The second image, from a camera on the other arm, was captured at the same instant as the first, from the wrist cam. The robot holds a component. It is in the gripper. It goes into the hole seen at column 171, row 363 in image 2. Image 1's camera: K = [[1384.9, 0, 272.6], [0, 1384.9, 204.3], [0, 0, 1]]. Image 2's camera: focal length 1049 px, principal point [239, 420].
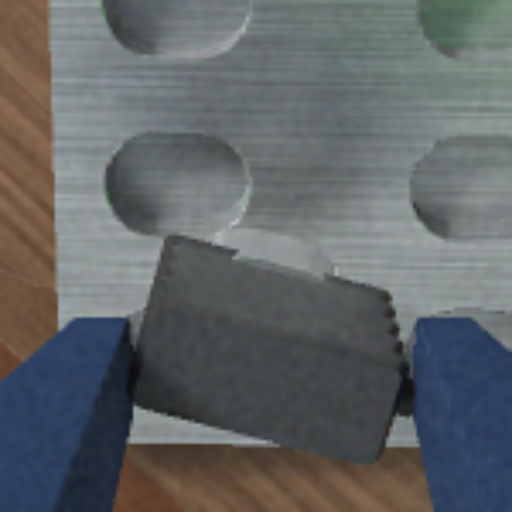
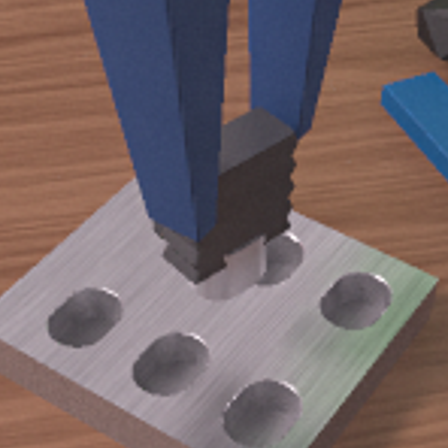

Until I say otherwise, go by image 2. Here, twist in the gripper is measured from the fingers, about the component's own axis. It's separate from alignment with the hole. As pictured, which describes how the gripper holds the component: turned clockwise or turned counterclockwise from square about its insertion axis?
It's held turned clockwise from square.

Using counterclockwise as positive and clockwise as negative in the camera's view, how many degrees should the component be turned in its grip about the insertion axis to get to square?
+16°

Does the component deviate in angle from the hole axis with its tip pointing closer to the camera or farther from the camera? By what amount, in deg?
0°

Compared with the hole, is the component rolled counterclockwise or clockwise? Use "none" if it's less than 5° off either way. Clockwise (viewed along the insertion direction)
clockwise

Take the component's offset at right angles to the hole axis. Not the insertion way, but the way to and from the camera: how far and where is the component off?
6.5 mm too far from the camera

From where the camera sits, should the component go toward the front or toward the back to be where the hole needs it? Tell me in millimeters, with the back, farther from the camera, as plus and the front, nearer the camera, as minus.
-6.5 mm

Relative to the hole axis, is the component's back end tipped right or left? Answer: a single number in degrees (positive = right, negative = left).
0
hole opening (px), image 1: [177, 185]
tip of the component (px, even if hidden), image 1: [268, 280]
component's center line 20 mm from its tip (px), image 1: [267, 336]
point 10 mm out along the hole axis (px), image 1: [172, 203]
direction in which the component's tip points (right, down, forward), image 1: [0.00, -0.25, 0.97]
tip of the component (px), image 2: [226, 275]
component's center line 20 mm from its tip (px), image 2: [228, 206]
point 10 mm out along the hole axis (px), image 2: [169, 334]
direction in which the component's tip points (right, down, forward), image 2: [-0.02, 0.60, 0.80]
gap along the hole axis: 0.0217 m
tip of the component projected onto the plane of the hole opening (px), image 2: [225, 341]
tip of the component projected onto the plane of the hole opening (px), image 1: [268, 232]
